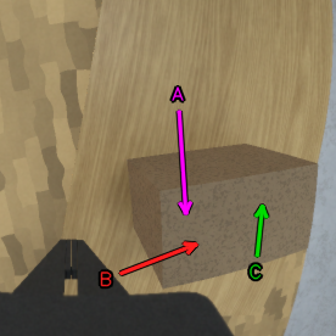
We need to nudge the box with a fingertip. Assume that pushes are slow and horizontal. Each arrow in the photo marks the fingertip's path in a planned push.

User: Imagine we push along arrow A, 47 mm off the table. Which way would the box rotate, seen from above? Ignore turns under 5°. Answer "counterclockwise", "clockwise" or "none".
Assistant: counterclockwise
